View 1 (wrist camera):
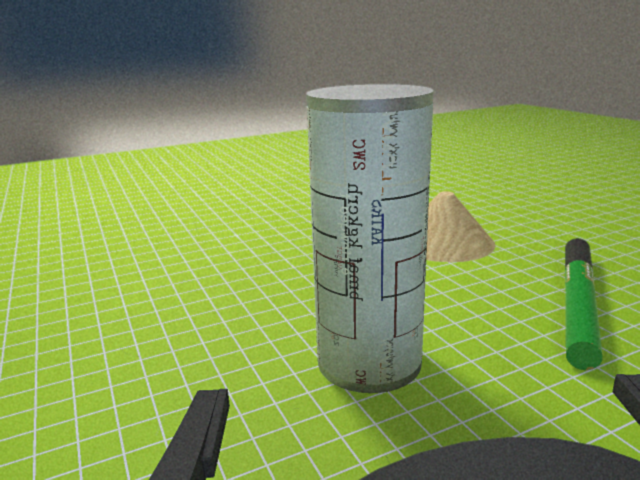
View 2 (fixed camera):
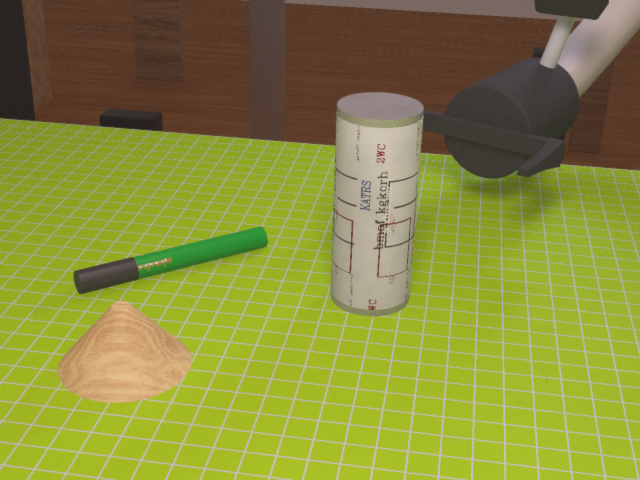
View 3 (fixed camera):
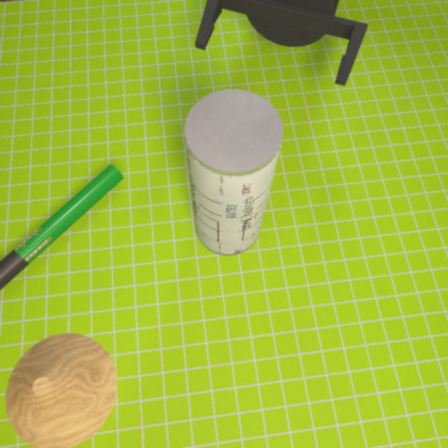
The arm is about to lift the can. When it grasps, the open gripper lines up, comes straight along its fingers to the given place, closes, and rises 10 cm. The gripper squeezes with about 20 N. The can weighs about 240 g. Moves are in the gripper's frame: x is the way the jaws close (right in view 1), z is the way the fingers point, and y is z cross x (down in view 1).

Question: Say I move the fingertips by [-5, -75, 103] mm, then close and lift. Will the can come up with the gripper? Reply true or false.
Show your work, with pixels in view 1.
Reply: Open fingertips: [234, 77] and [496, 67]
Their height above the table: 142 mm
Way in: clear.
Between the pads: nothing. They close 5 mm to the side of it.
Answer: false
